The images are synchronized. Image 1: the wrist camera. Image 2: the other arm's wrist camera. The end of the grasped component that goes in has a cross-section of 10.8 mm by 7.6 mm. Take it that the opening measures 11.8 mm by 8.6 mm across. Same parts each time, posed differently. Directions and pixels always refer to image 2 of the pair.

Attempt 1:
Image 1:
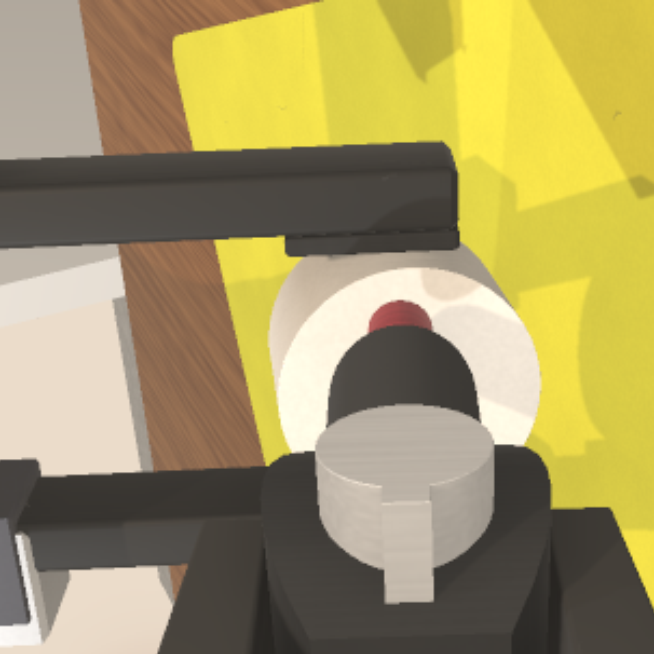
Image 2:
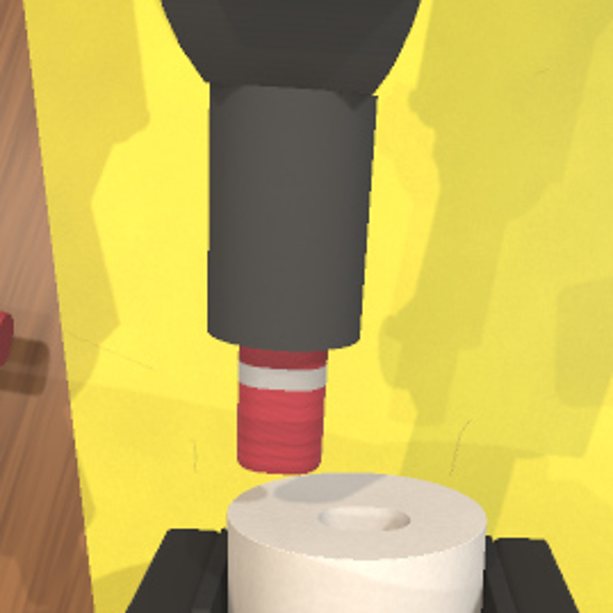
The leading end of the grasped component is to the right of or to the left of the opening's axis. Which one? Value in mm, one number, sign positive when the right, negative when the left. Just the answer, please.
-11

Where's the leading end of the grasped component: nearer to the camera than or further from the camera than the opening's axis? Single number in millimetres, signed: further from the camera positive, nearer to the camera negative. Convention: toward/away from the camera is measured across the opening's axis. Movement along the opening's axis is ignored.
2

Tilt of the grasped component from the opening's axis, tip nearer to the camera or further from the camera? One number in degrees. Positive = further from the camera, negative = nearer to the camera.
7.5

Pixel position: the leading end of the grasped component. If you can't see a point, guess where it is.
[278, 462]

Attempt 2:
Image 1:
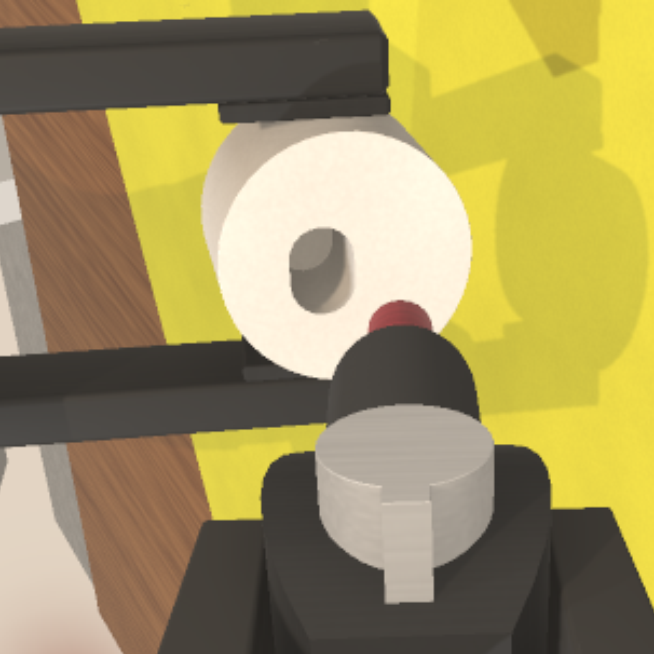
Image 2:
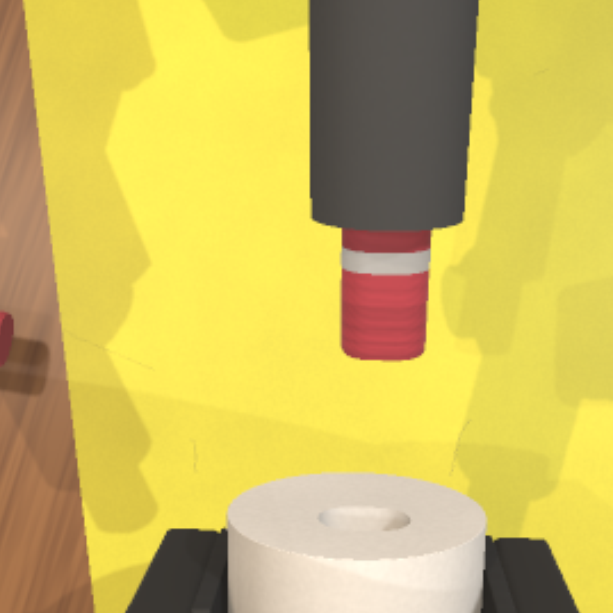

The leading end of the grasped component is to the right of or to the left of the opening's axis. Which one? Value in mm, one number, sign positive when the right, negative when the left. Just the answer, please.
2

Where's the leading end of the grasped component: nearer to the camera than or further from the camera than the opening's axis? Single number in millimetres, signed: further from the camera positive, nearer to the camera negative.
6

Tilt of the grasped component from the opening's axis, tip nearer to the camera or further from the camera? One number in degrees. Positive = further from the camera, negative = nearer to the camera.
12.0

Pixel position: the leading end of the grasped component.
[382, 350]

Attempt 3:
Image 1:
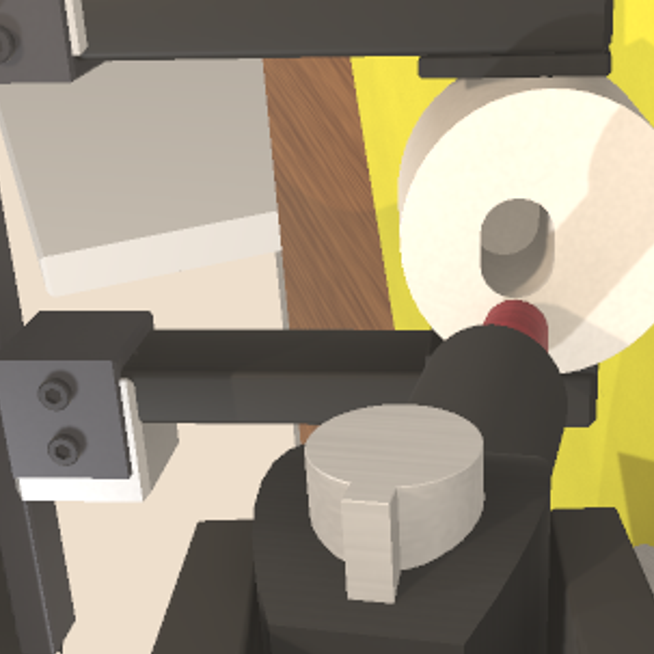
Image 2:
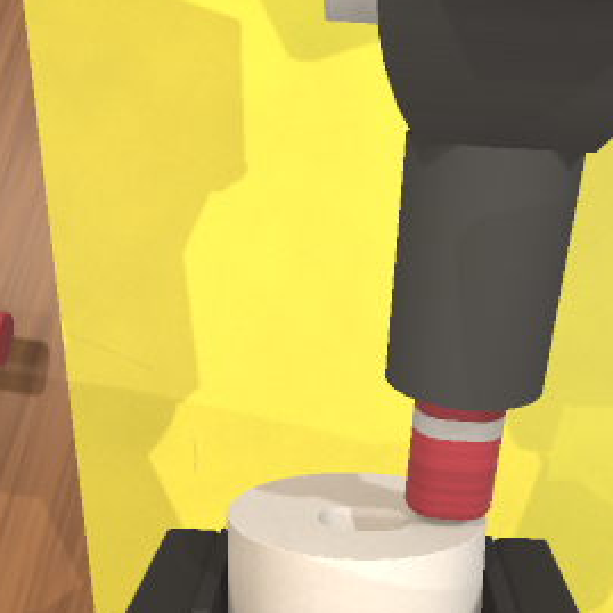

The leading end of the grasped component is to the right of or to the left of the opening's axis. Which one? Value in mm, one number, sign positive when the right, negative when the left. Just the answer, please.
10

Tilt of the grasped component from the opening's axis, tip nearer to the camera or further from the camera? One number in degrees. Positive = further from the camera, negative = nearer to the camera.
13.5

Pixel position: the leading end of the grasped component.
[447, 503]
